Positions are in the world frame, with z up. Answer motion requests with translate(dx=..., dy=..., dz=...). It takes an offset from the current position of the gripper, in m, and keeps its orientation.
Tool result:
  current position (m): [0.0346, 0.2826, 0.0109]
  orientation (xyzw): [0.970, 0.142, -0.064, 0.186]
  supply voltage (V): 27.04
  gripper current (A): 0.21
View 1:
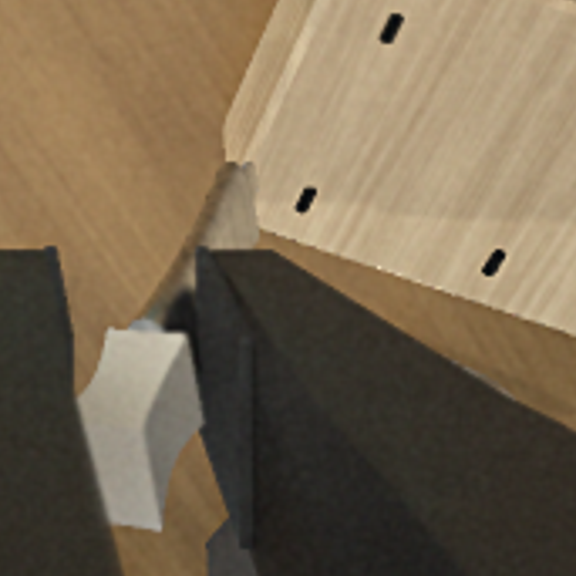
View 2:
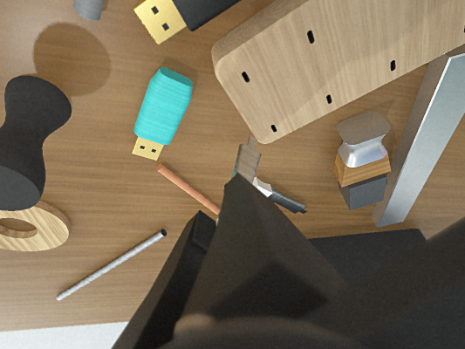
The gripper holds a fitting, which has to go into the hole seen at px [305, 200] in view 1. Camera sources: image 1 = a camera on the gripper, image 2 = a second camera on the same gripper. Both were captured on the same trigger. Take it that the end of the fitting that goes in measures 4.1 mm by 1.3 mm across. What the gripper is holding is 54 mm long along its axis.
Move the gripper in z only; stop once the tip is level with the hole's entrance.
translate(dx=0.0000, dy=0.0000, dz=-0.0043)
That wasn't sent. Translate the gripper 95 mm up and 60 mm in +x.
translate(dx=0.0600, dy=0.0000, dz=0.0950)
